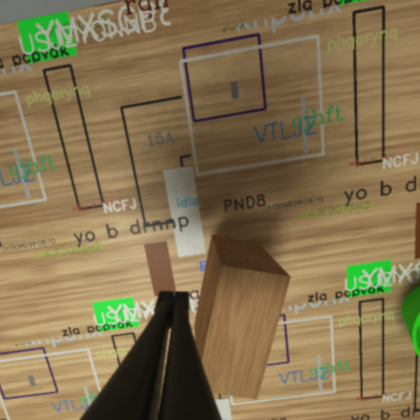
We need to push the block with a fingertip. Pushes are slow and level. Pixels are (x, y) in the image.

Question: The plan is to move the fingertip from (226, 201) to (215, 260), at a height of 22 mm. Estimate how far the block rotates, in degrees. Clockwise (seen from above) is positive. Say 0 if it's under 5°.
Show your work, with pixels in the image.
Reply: In the image, it goes mostly down.
The center of mass is at (231, 305). Projected to the push's height, it's at (227, 294).
The push's line passes left of the center of mass.
Pushing down, left of the center of mass, turns it counterclockwise.
Answer: -11
